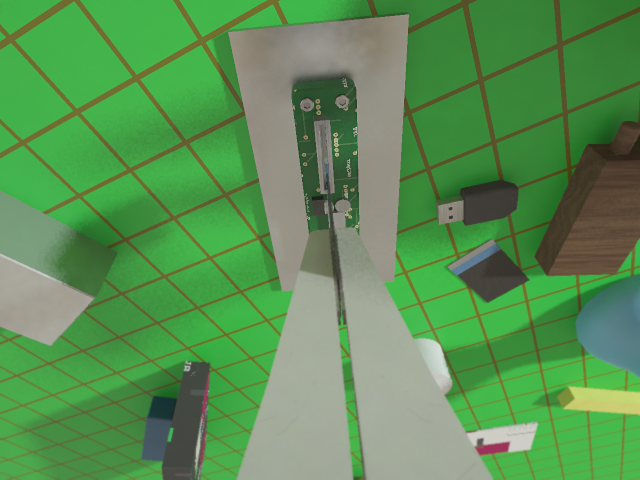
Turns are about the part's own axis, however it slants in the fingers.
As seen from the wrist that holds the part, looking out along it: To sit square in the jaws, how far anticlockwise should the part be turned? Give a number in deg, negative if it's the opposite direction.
0
